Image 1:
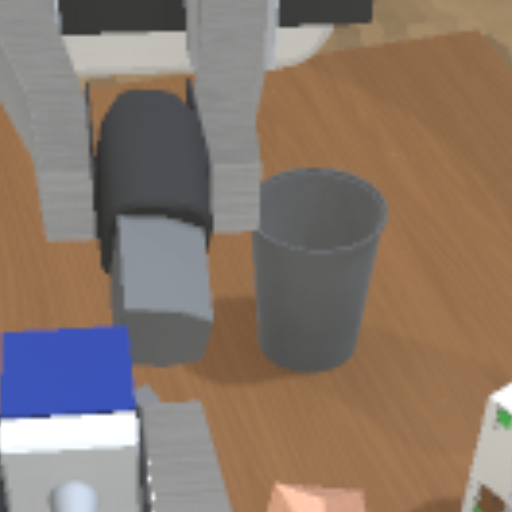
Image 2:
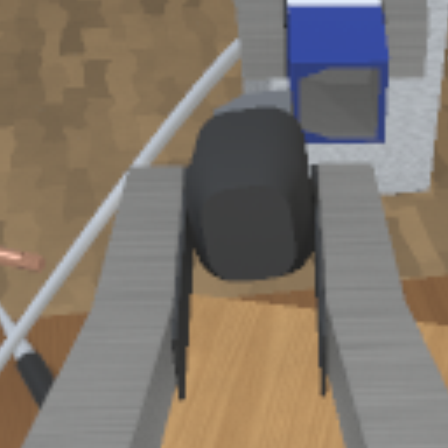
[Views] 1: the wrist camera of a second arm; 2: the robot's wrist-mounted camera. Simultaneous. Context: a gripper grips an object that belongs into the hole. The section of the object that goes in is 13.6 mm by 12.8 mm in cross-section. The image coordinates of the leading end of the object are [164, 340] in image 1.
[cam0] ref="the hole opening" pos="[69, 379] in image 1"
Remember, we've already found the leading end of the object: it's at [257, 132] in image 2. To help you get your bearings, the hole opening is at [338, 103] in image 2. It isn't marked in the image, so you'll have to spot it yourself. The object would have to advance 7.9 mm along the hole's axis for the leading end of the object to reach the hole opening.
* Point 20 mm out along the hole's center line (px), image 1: [67, 297]
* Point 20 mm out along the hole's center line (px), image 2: [344, 178]
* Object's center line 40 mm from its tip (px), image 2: [249, 227]
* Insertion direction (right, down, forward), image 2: [-0.06, -0.69, 0.72]
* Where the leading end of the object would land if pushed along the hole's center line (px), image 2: [258, 105]
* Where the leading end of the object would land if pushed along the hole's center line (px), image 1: [168, 373]

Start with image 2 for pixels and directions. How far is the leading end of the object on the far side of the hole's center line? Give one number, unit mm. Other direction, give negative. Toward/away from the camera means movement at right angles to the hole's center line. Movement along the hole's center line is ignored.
-0.3

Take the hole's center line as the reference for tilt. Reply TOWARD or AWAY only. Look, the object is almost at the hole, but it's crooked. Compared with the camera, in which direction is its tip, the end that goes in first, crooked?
AWAY

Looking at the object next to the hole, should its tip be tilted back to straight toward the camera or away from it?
Its tip should be tilted back toward the camera.

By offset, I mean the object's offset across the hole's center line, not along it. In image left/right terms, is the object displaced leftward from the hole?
Yes

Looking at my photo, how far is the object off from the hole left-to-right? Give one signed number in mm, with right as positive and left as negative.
-13.6 mm

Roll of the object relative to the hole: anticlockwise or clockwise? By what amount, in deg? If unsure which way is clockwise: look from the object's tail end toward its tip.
Anticlockwise, 7°
